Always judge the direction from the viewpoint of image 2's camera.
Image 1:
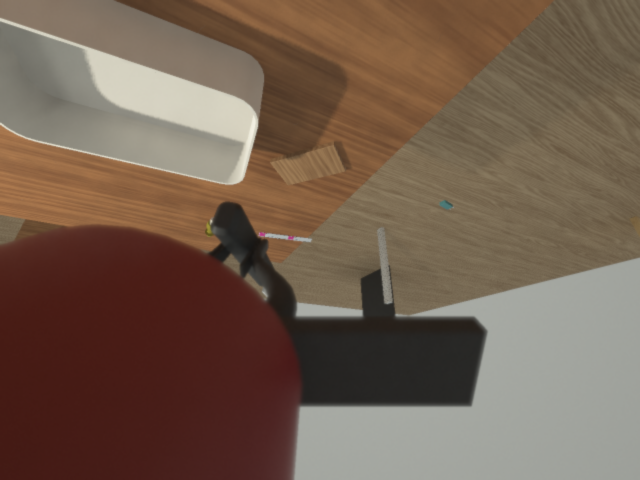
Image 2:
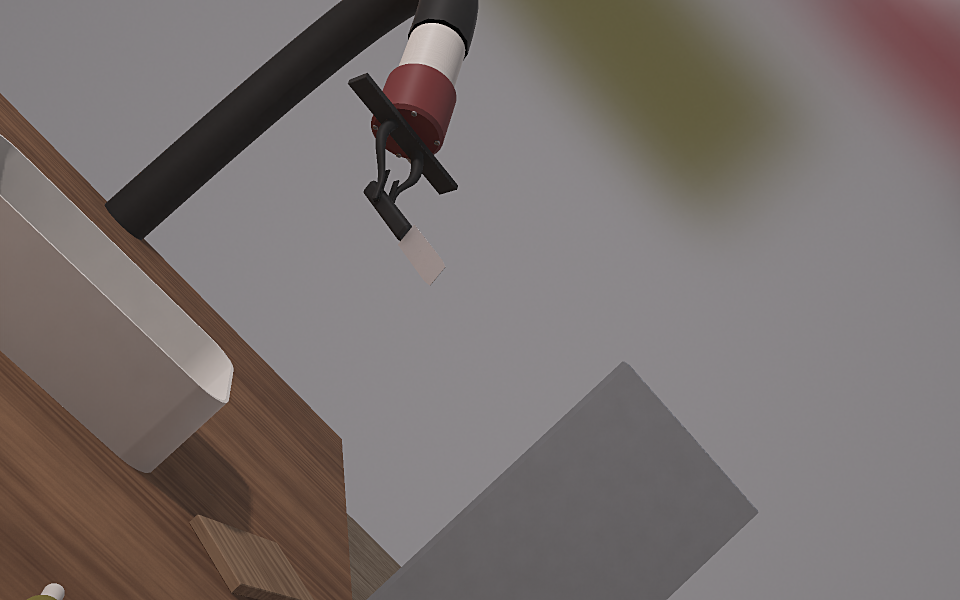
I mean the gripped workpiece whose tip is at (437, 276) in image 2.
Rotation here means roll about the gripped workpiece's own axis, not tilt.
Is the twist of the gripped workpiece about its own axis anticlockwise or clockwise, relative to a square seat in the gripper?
anticlockwise
